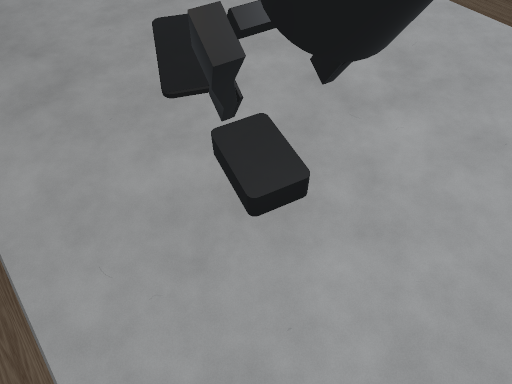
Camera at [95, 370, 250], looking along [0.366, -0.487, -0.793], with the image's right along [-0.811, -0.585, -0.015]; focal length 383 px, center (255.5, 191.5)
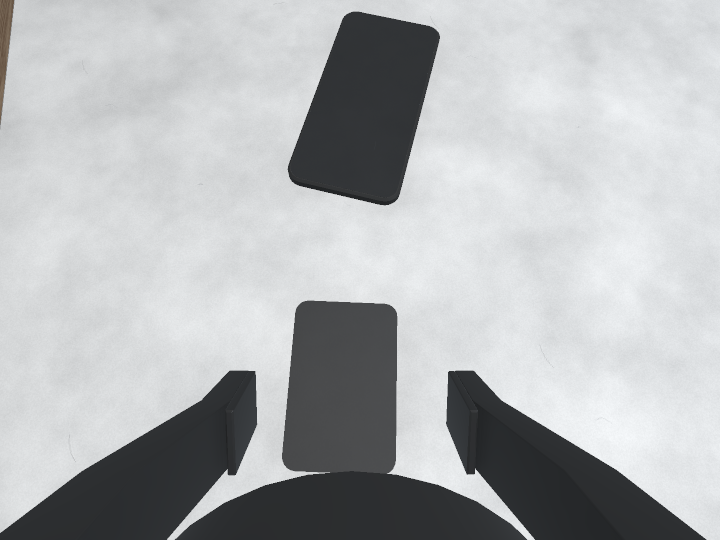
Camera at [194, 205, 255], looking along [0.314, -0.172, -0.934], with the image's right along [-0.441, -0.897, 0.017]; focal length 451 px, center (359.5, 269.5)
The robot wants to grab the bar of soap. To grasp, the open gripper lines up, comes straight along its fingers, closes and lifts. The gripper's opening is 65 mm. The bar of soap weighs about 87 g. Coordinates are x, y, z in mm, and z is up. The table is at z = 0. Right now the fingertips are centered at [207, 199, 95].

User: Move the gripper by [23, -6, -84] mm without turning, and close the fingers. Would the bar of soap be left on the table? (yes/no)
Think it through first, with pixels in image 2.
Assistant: Open fingertips: [282, 367] and [404, 367]
Their height above the table: 11 mm
Way in: clear.
The fingers overlap it by 21 mm from their tips.
Width at the pads: 54 mm
Once gripped, the pads press on it head-on.
Weight: about 87 g
Center of mass: [343, 384]
The pads can hold that.
Answer: no

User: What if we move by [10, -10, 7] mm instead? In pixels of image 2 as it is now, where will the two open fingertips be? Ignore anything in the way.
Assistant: [271, 354] and [463, 355]

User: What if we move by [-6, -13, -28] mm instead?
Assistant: [306, 404] and [468, 404]

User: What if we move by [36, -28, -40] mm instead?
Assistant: [301, 305] and [442, 305]
